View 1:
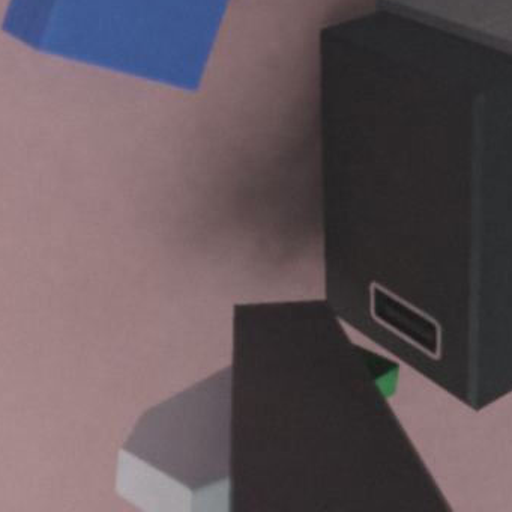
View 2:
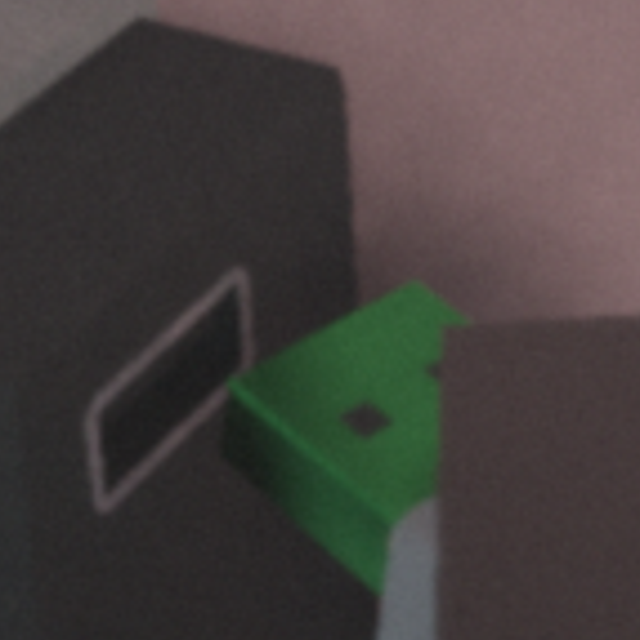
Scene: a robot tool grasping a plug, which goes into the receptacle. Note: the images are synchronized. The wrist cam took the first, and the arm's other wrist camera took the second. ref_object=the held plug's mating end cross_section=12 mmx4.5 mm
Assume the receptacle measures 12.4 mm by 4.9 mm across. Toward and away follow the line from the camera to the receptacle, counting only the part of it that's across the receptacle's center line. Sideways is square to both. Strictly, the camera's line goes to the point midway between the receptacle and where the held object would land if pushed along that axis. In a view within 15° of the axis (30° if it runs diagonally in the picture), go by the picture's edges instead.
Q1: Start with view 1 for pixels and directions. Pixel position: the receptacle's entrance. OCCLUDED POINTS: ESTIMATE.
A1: (404, 319)
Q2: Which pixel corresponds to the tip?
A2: (360, 361)
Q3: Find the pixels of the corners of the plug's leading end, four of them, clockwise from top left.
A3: (325, 329), (400, 362), (397, 393), (322, 359)
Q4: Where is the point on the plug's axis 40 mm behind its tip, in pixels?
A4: (176, 476)
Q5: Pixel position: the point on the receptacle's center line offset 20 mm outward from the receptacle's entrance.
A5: (294, 374)
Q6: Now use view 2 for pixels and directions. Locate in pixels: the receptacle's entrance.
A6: (172, 386)
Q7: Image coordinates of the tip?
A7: (316, 364)
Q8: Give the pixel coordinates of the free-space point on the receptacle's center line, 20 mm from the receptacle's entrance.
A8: (549, 507)
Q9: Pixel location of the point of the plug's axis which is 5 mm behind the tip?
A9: (392, 426)
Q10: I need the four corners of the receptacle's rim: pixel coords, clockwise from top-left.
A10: (94, 410), (238, 277), (244, 364), (102, 501)
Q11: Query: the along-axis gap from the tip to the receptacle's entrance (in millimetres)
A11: 8.0 mm
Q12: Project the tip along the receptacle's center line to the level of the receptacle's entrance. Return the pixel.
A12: (171, 320)
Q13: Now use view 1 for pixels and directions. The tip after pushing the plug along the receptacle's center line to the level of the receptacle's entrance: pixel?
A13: (402, 339)
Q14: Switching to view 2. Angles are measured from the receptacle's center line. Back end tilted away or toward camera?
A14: toward
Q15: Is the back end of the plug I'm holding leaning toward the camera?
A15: Yes.
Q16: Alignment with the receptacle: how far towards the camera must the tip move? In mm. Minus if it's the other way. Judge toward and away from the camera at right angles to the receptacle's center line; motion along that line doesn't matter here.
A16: -1.9
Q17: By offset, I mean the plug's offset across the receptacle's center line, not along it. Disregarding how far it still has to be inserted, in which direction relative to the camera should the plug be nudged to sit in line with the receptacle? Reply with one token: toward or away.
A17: away
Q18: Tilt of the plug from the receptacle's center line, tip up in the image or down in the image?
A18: up
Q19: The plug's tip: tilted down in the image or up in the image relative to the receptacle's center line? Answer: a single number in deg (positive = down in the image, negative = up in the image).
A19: -19
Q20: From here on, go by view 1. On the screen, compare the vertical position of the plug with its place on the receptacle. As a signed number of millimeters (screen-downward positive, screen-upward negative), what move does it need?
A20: -2.3 mm
